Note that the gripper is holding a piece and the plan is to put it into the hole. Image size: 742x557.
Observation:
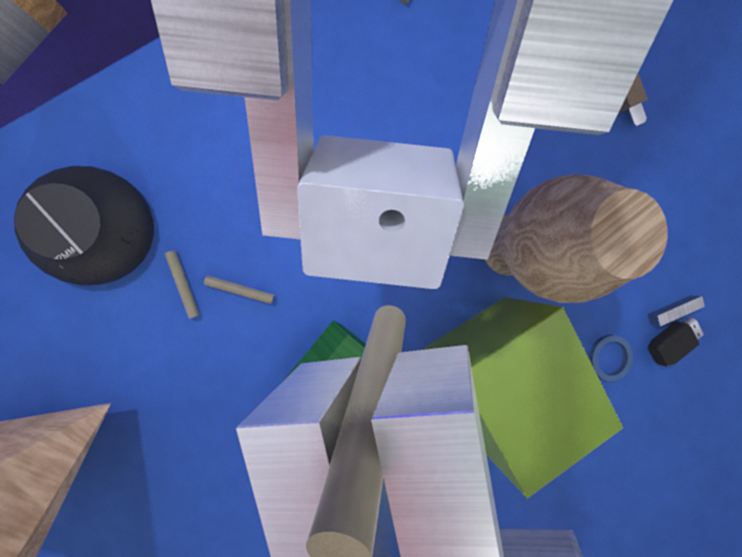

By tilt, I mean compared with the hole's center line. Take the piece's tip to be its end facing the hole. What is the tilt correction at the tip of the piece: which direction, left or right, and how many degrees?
Left, 5°
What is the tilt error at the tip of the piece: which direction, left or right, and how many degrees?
Right, 5°
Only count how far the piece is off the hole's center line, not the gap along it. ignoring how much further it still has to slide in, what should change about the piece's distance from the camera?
make it closer
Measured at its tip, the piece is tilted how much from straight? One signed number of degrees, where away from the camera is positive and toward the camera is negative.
+18°
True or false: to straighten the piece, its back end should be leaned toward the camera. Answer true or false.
false
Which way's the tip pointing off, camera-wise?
Away from the camera.
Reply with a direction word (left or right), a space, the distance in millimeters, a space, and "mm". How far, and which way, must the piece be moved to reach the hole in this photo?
left 0.6 mm
